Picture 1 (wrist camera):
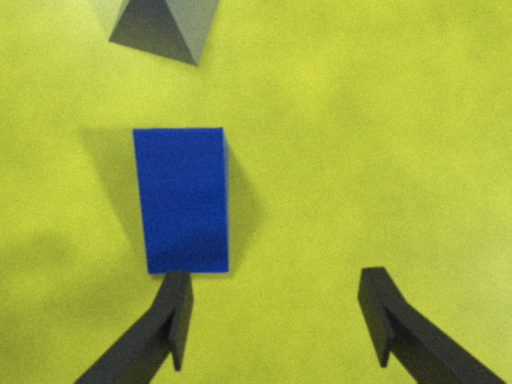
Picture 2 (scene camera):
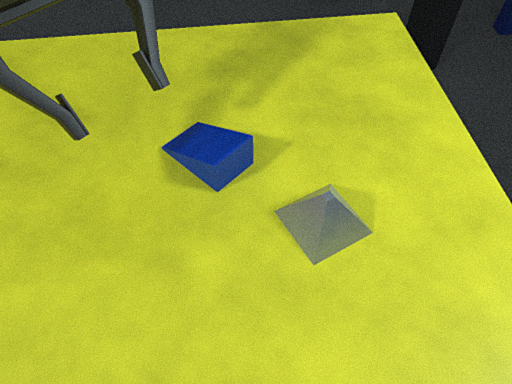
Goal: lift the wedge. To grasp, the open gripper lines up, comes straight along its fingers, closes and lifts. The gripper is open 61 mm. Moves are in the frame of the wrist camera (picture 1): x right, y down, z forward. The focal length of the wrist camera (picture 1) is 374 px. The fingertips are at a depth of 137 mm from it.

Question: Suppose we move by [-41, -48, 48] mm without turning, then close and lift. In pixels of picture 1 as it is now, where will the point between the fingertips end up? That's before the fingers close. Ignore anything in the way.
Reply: [187, 162]

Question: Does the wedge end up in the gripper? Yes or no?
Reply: Yes
